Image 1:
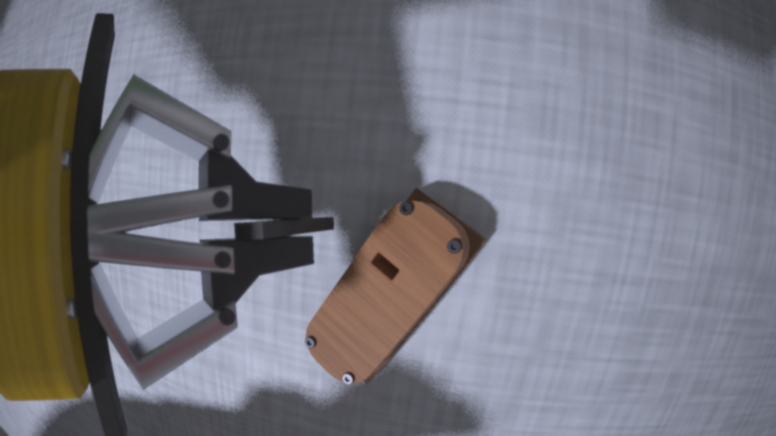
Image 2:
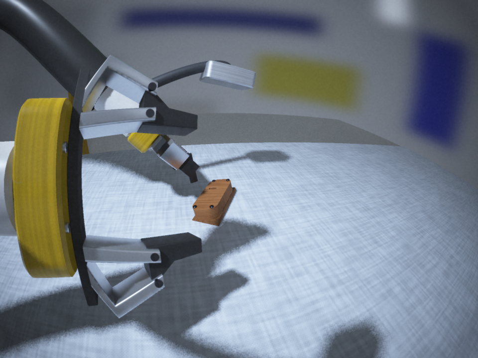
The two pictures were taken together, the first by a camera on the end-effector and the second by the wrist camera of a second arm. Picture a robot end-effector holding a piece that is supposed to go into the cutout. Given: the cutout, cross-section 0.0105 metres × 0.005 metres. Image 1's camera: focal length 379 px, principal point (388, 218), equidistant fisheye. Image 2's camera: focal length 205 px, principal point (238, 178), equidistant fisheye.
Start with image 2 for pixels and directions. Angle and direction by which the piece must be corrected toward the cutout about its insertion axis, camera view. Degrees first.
39° clockwise
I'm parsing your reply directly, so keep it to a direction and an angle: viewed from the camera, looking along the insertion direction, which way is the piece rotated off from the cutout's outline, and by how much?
counterclockwise 39°
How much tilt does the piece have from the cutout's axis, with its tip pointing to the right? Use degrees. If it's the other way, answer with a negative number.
-2
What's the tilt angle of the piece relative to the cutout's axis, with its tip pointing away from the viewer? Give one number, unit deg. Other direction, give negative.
+2
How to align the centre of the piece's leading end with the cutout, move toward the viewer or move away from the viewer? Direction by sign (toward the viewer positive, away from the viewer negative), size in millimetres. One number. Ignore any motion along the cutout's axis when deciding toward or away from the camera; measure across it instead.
+12
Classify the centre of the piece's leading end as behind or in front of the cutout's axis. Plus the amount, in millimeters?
Behind, 12 mm
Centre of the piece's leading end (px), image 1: (321, 223)
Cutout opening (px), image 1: (385, 266)
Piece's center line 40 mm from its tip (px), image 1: (248, 230)
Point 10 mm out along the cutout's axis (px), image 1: (374, 269)
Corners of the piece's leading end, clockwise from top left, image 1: (309, 217), (333, 216), (334, 229), (309, 230)
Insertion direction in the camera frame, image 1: [0.37, 0.00, 0.93]
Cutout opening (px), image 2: (212, 188)
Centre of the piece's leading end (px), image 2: (194, 181)
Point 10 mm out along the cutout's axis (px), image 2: (210, 181)
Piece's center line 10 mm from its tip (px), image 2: (192, 175)
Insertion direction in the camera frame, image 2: [0.17, 0.90, 0.41]
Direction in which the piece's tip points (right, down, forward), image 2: [0.13, 0.90, 0.43]
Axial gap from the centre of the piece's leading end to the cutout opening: 11 mm
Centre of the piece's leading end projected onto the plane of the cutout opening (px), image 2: (196, 188)
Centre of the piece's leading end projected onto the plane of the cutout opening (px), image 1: (336, 223)
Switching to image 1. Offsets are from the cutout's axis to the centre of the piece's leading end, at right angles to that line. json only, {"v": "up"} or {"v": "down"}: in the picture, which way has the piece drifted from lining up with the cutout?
{"v": "up"}
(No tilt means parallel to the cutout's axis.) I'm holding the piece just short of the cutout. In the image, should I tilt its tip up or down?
Down
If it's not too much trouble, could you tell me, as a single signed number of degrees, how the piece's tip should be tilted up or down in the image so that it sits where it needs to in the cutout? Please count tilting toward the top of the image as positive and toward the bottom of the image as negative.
-2°
